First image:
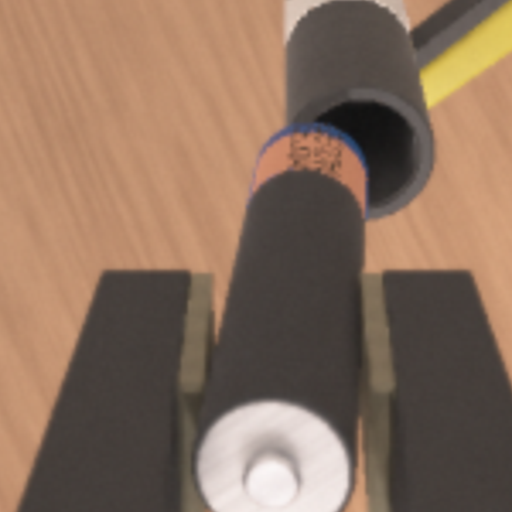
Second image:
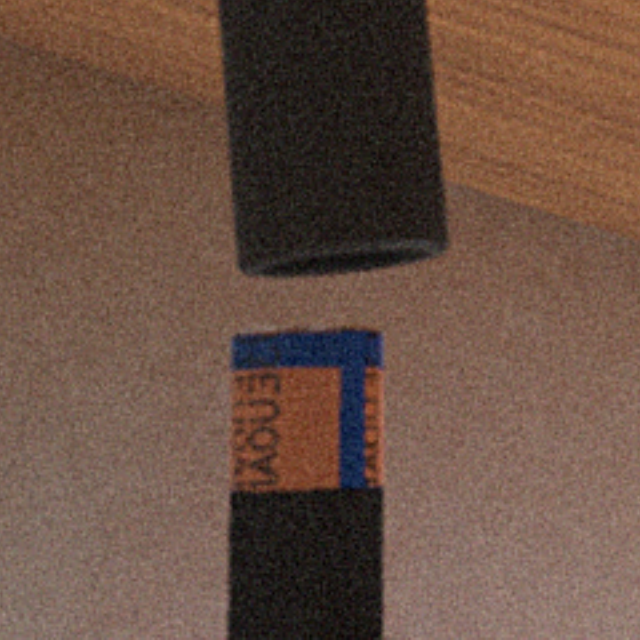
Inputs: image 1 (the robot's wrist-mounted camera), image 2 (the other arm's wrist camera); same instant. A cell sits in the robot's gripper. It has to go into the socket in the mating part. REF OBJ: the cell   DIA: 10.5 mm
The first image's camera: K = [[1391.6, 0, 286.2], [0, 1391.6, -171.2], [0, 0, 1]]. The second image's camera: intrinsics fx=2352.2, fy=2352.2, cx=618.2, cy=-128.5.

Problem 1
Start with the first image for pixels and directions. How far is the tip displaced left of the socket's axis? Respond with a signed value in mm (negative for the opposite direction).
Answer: +4.8

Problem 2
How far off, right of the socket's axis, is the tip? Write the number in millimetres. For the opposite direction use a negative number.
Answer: -4.8

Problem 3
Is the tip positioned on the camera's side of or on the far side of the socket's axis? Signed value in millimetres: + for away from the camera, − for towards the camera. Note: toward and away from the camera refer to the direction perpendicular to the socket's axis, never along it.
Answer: -0.5

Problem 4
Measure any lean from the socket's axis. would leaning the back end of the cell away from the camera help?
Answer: yes

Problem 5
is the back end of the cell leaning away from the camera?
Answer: no

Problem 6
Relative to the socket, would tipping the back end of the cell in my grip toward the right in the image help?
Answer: Yes

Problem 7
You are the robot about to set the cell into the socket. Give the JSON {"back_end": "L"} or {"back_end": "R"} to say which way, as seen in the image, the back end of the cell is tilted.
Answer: {"back_end": "L"}
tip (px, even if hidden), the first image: [311, 173]
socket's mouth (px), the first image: [360, 154]
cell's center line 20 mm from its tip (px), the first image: [297, 280]
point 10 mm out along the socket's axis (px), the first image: [365, 206]
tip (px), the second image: [307, 330]
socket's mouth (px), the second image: [344, 262]
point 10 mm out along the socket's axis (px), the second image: [357, 410]
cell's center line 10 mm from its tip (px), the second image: [306, 478]
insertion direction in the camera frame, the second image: [-0.12, -0.96, 0.27]
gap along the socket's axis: 4.0 mm
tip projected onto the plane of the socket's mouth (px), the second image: [303, 273]
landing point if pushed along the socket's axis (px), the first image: [310, 153]
